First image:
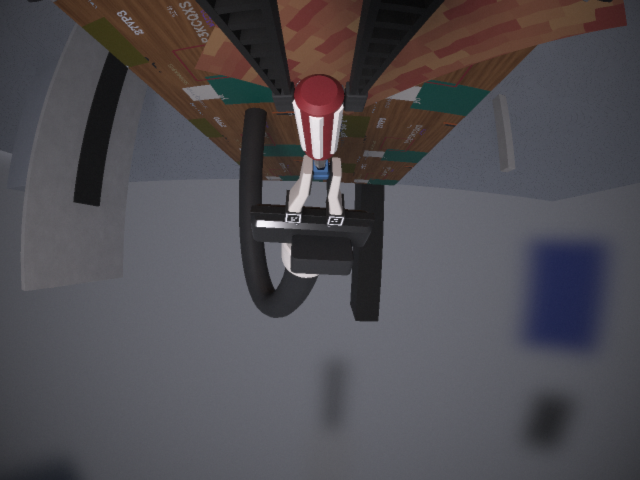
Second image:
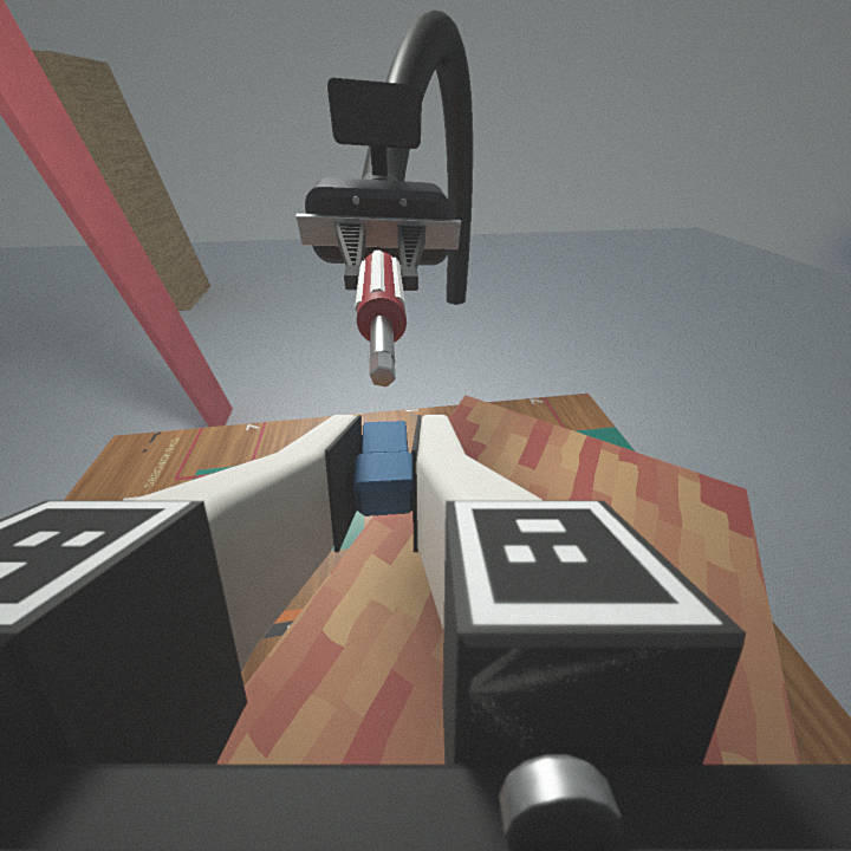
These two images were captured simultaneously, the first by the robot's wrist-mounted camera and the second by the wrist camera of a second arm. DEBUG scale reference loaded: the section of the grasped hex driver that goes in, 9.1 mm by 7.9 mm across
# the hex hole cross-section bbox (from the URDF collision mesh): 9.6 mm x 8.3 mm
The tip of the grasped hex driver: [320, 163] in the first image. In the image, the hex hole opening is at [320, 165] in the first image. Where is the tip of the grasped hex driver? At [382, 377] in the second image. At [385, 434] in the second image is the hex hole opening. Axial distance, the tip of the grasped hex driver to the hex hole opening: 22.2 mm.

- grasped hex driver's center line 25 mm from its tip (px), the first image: [320, 152]
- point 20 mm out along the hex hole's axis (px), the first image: [320, 158]
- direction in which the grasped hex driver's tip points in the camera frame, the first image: [0.01, 0.03, 1.00]
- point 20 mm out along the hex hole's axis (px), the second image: [384, 392]
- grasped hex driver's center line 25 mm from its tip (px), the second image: [382, 341]
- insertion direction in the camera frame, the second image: [0.11, 0.69, -0.71]
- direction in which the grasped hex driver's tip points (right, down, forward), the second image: [0.12, 0.69, -0.72]
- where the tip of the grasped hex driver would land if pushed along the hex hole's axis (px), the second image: [382, 422]
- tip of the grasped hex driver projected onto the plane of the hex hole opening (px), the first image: [320, 170]
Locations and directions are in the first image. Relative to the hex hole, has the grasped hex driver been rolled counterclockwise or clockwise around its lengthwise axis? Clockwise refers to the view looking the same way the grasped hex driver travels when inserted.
counterclockwise
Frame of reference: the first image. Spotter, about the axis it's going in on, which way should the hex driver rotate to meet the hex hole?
Clockwise
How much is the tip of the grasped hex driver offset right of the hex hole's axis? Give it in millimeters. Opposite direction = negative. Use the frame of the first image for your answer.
0
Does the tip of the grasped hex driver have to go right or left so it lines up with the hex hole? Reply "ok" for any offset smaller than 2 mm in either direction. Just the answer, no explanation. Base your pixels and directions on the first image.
ok
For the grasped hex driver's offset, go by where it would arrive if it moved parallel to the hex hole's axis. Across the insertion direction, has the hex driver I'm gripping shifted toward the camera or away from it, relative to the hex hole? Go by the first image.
It has shifted toward the camera.
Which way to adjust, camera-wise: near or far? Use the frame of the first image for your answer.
Far.
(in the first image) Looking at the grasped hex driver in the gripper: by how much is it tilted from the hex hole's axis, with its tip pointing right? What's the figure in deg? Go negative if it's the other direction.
0
